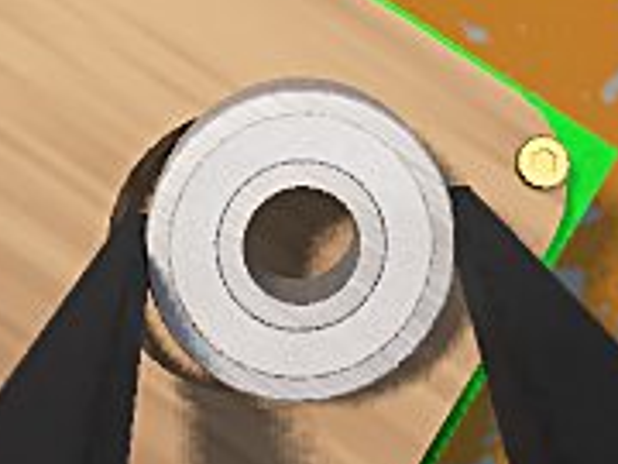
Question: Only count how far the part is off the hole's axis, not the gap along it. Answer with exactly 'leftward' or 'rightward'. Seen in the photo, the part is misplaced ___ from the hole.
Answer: rightward

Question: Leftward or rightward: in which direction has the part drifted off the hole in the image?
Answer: Rightward

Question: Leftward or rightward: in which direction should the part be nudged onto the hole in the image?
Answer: Leftward

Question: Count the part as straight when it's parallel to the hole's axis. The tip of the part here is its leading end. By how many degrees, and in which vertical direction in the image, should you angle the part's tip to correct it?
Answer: 14.0° down

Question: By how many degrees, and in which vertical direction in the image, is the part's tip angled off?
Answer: 14.0° up

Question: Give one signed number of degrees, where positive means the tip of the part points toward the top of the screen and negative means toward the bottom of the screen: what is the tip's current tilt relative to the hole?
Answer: 14.0

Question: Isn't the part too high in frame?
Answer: Yes

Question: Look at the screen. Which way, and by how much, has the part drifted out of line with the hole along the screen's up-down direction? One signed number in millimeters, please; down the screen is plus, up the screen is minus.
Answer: -2.1 mm
